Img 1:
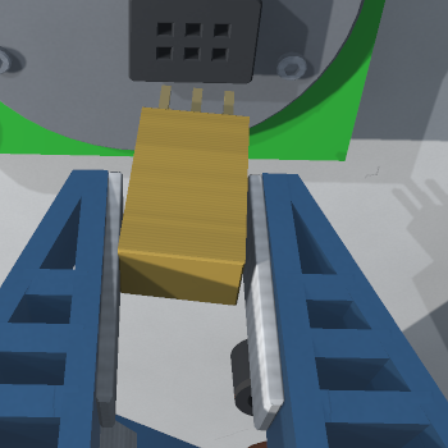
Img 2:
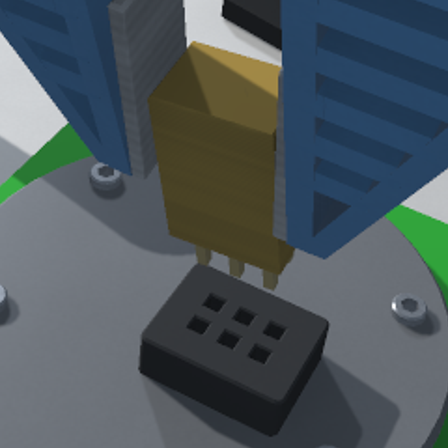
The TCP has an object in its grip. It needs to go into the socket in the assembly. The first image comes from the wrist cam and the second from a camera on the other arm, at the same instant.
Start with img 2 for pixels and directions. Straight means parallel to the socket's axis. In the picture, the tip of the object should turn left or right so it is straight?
left
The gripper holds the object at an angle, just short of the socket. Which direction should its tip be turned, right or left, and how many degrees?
Left, 9 degrees
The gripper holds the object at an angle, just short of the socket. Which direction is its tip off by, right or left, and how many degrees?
Right, 9 degrees
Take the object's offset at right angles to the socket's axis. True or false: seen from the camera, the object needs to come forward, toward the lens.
False
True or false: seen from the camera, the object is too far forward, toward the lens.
True
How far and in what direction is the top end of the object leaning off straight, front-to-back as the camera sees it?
7° toward the camera
